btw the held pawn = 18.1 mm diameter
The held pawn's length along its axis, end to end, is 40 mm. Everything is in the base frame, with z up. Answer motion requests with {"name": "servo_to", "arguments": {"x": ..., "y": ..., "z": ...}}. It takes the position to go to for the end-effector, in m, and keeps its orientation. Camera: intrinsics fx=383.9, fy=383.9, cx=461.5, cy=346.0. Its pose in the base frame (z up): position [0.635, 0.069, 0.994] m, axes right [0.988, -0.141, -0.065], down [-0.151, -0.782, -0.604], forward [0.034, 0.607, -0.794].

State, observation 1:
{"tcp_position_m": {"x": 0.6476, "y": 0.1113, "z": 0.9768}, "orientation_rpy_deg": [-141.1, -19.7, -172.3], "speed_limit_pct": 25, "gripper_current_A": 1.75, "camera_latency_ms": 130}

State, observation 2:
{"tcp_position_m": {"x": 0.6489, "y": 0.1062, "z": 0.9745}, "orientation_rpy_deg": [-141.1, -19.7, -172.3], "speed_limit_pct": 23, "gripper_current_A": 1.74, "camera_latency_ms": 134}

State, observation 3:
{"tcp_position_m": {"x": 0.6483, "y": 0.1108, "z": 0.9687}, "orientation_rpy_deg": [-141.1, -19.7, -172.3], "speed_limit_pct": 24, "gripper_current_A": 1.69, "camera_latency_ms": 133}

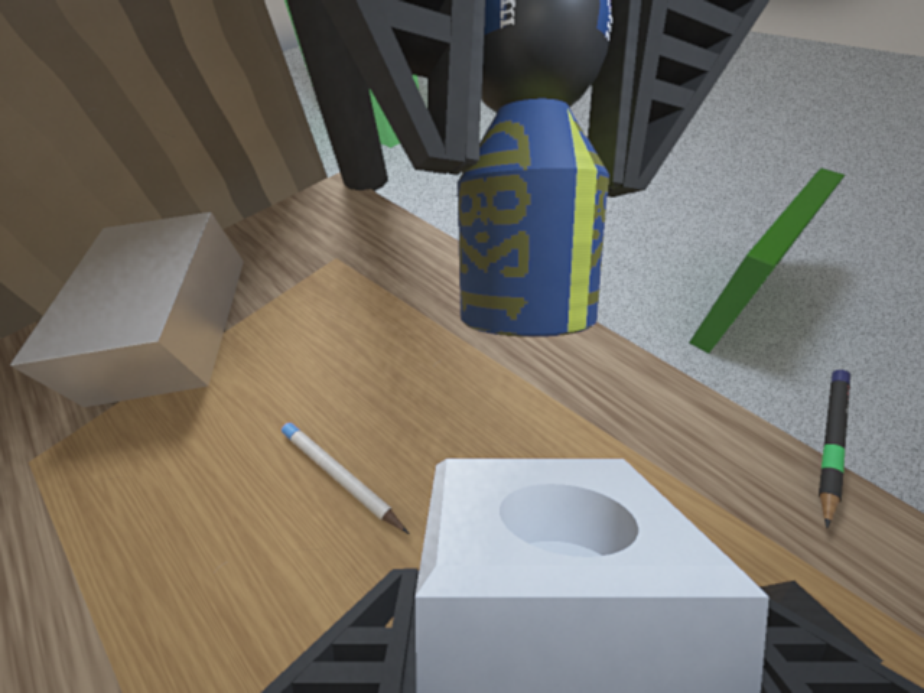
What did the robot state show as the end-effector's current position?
{"x": 0.6483, "y": 0.1108, "z": 0.9687}
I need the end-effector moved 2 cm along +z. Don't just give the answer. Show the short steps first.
Now at {"x": 0.6483, "y": 0.1108, "z": 0.9687}
Move by {"x": 0.0000, "y": 0.0000, "z": 0.0200}
x: 0.6483 + 0.0000 = 0.6483
y: 0.1108 + 0.0000 = 0.1108
z: 0.9687 + 0.0200 = 0.9887
Final answer: {"name": "servo_to", "arguments": {"x": 0.6483, "y": 0.1108, "z": 0.9887}}
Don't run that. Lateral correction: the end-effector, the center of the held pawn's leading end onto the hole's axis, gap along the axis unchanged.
{"name": "servo_to", "arguments": {"x": 0.6542, "y": 0.1096, "z": 0.9687}}
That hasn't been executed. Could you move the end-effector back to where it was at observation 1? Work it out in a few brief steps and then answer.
Now at {"x": 0.6483, "y": 0.1108, "z": 0.9687}
Move by {"x": -0.0007, "y": 0.0005, "z": 0.0081}
x: 0.6483 - 0.0007 = 0.6476
y: 0.1108 + 0.0005 = 0.1113
z: 0.9687 + 0.0081 = 0.9768
Final answer: {"name": "servo_to", "arguments": {"x": 0.6476, "y": 0.1113, "z": 0.9768}}
